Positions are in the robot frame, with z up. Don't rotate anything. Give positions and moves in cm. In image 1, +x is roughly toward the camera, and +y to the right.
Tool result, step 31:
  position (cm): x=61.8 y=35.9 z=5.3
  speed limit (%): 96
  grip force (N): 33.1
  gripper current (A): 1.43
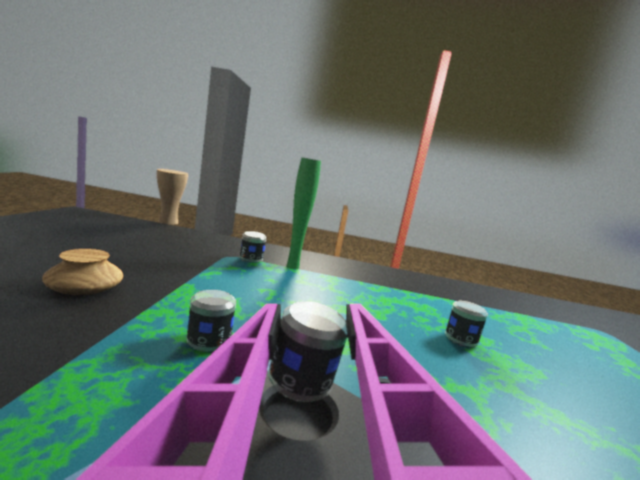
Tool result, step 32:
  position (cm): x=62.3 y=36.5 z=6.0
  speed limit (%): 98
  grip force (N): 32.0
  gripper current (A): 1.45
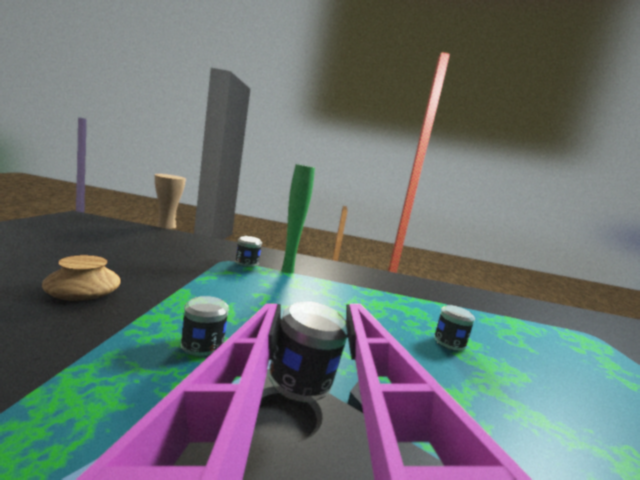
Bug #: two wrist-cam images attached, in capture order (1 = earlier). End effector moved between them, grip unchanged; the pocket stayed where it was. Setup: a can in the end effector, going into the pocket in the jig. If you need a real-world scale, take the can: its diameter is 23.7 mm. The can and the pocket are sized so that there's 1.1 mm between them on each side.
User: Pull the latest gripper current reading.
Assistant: 1.45 A
